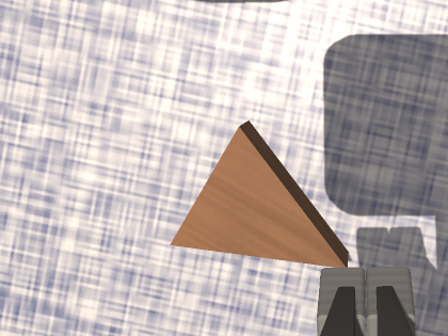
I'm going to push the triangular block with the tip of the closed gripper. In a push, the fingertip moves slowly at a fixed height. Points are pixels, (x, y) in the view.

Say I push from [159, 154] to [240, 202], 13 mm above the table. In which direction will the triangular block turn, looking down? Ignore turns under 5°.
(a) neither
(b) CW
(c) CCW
a
